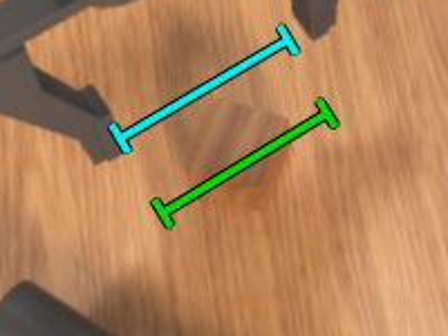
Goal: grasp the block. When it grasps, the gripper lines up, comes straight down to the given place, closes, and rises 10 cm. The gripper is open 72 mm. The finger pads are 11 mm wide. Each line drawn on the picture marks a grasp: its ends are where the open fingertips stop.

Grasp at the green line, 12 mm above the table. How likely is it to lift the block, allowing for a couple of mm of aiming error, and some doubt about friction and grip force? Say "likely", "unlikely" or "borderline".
likely
